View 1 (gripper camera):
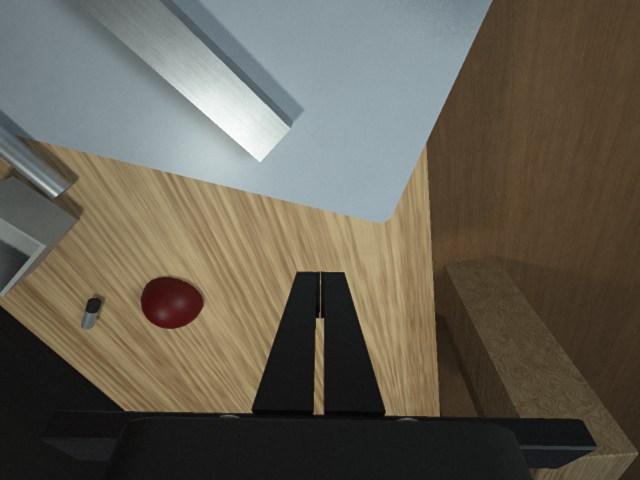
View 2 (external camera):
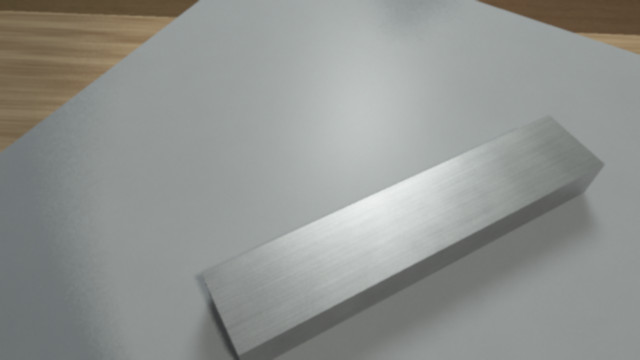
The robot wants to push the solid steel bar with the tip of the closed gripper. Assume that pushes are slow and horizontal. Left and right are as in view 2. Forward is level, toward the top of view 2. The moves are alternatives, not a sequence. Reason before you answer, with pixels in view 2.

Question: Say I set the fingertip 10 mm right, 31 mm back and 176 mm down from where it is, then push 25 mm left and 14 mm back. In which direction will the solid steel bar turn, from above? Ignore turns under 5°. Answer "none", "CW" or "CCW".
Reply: Center of mass: (416, 227)
Path: (589, 140) to (550, 159)
The line of the push goes through the center of mass.
That leaves almost no lever to turn it.
Answer: none

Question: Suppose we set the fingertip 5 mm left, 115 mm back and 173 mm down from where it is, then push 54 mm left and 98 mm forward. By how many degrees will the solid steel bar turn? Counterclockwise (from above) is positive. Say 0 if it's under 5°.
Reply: Center of mass: (416, 227)
Path: (620, 280) to (458, 115)
Looking along the push, its line passes 60 mm right of the center of mass.
Pushing on the right turns it counterclockwise.
Answer: 34

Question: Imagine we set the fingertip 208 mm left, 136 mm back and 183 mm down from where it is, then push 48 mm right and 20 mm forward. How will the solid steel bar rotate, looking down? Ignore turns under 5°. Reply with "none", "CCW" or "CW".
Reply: Center of mass: (416, 227)
Path: (142, 334) to (262, 289)
The line of the push goes through the center of mass.
That leaves almost no lever to turn it.
Answer: none
